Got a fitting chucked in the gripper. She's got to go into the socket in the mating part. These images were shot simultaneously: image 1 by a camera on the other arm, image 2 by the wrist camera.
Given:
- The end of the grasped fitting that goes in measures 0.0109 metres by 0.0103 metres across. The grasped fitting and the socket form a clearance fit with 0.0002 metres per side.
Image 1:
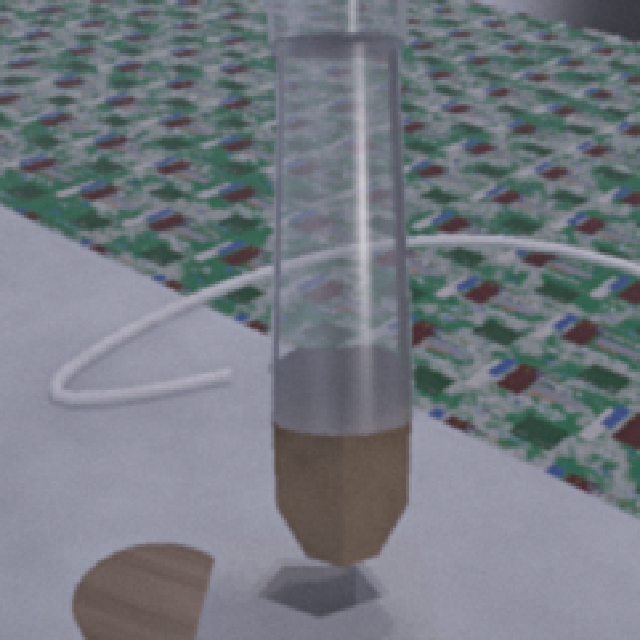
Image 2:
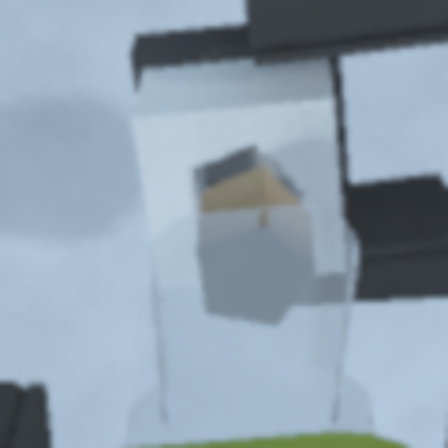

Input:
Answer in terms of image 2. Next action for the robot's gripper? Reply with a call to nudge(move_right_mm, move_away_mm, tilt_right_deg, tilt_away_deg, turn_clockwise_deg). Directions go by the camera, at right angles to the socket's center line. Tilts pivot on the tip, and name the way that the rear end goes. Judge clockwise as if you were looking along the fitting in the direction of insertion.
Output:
nudge(-1.1, 2.1, 0, -2, 0)
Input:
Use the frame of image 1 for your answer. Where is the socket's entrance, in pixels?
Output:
(319, 582)
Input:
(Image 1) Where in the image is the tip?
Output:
(342, 551)
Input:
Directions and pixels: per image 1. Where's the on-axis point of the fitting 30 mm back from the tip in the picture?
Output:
(338, 151)
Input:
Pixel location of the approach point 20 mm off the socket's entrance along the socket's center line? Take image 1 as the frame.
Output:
(321, 353)
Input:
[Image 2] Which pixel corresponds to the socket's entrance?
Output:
(242, 197)
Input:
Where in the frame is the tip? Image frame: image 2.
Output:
(253, 195)
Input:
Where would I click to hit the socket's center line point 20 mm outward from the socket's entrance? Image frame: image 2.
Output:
(238, 293)
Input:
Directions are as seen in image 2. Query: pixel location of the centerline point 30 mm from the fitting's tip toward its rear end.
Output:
(250, 366)
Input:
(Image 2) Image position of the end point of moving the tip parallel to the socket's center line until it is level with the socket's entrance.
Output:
(253, 179)
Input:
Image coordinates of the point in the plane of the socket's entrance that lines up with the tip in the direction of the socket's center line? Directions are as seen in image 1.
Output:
(341, 589)
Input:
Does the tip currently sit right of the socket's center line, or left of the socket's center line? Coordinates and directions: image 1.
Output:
right
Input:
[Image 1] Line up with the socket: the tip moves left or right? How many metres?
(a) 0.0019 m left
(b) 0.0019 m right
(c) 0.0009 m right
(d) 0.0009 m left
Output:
a
